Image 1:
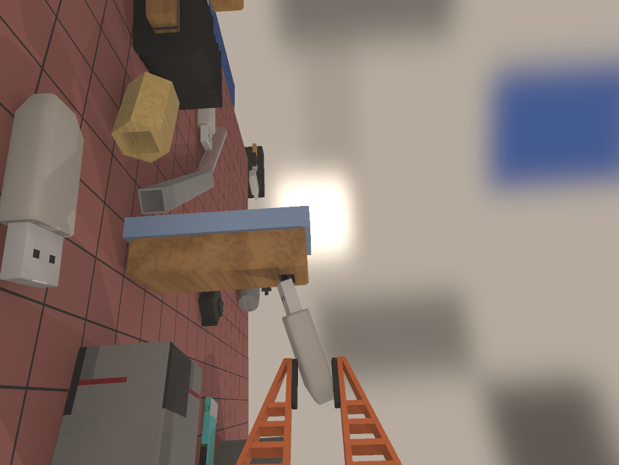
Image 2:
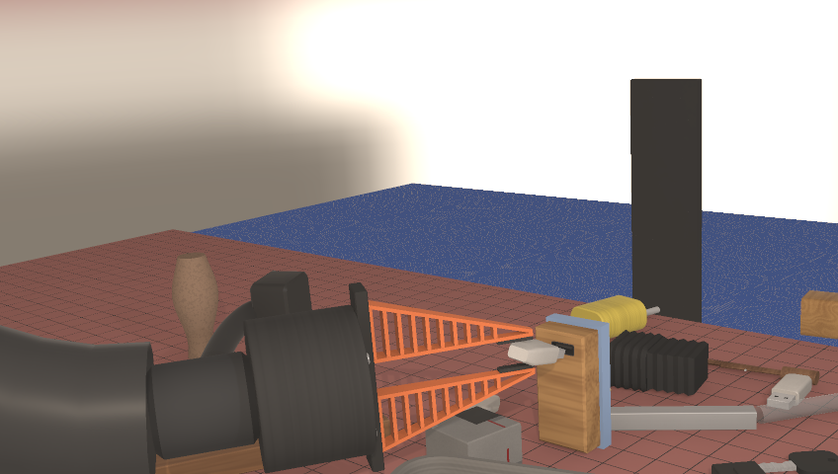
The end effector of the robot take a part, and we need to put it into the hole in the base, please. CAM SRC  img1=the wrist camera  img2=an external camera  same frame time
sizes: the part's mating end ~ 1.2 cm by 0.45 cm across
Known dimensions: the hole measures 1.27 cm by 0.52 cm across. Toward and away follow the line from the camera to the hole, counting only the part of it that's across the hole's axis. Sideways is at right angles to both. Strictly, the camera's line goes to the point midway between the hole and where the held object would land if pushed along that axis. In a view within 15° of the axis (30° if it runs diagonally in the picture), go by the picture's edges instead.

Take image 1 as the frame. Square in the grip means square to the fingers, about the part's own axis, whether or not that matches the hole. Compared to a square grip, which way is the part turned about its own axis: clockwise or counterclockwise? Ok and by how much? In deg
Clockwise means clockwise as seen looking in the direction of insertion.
12 deg clockwise
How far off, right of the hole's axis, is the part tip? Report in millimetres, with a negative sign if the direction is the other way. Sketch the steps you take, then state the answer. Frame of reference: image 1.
Tip at (283, 281), hole at (287, 279)
Gap along the axis ≈ 2.1 mm
Pushed straight in, it lands at (283, 276)
Its miss has a component of 3.6 px left
Scale that way ≈ 2.65 px/mm
Offset = 3.6 / 2.65 = 1.4 mm
=> -1.4
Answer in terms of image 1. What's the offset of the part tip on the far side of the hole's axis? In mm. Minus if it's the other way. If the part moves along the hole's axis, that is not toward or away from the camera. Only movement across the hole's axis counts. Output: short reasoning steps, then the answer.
Image 1: tip at (283, 281), hole at (287, 279)
Image 2: tip at (553, 350), hole at (562, 348)
Let g be the gap along the axis, d the offset away from image 1's camera, and s the offset to the right in image 1
s ≈ -1.4 mm
In image 1 it looks 1.0 mm out along the axis: 0.97 g + 0.26 d = 1.0
In image 2 it looks 4.4 mm out along the axis: 0.62 g - 0.65 d - 0.44 s = 4.4
Solving: g = 2.1 mm, d = -3.9 mm
=> -3.9
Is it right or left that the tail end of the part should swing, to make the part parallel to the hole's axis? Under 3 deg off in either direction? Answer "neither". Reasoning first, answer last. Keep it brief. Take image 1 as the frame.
Tip at (283, 281)
30 mm back along its center line: (310, 361)
If it were straight, that would be at (287, 367)
The difference has a component of 24.2 px right
At about 2.85 px/mm, that's 24.2 / 2.85 = 8.5 mm
Its tail end leans asin(8.5 / 30) = 16° that way, so its tip points left
=> Left
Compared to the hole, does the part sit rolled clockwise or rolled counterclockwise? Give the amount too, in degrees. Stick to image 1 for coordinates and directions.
10 deg clockwise
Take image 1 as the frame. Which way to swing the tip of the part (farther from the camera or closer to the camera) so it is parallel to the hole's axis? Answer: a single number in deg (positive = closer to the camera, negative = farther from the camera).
-10
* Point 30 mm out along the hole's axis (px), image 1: (291, 361)
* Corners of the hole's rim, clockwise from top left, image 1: (279, 275), (293, 274), (294, 282), (281, 283)
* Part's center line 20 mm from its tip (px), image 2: (538, 351)
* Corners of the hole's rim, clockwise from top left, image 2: (552, 341), (573, 345), (573, 355), (552, 351)
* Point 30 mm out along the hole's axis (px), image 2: (527, 365)
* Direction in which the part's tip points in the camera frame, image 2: [0.50, 0.06, 0.87]
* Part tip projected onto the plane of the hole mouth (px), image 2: (556, 349)
